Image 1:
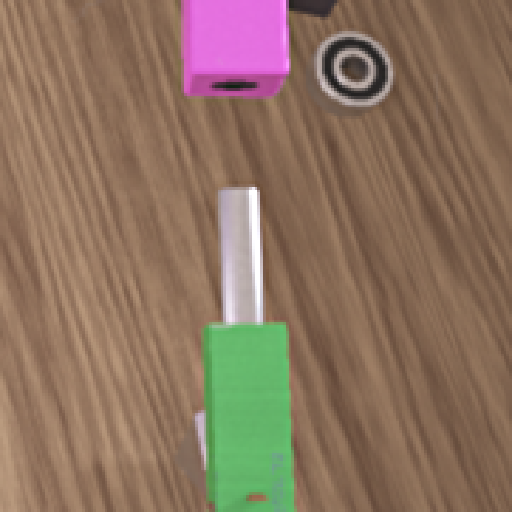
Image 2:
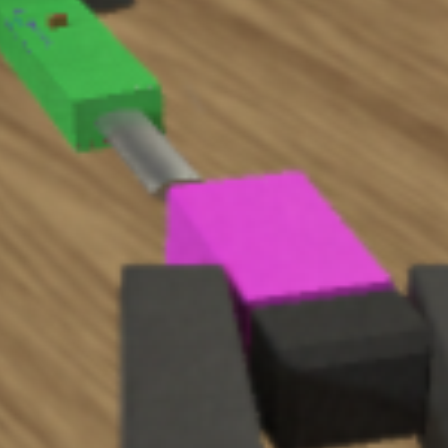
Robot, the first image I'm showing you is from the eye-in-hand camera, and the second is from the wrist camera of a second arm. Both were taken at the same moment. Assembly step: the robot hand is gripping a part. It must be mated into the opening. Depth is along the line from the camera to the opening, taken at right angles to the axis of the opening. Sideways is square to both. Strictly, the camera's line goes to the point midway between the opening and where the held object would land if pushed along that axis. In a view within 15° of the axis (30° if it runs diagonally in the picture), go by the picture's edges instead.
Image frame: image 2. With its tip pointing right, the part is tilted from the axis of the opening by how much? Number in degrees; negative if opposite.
3
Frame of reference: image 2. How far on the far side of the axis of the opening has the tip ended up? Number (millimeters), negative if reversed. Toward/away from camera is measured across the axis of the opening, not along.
2.3
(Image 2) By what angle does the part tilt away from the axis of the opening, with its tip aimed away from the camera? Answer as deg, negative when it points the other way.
-3
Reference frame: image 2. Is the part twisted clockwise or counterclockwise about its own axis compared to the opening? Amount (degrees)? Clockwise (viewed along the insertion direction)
Clockwise, 4°
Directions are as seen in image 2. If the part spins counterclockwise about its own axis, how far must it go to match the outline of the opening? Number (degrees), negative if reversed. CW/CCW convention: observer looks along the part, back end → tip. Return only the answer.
4
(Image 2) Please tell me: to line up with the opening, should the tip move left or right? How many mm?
Right, 1.9 mm
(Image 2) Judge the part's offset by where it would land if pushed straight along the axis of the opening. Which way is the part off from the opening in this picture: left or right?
left
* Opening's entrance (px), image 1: (234, 85)
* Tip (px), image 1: (237, 189)
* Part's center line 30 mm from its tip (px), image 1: (248, 453)
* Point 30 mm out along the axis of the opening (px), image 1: (243, 343)
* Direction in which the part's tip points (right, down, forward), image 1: [-0.01, -0.99, 0.17]
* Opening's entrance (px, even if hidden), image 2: (233, 224)
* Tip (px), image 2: (178, 189)
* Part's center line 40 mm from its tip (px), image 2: (46, 33)
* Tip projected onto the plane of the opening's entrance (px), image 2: (227, 259)
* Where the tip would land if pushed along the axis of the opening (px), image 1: (234, 94)
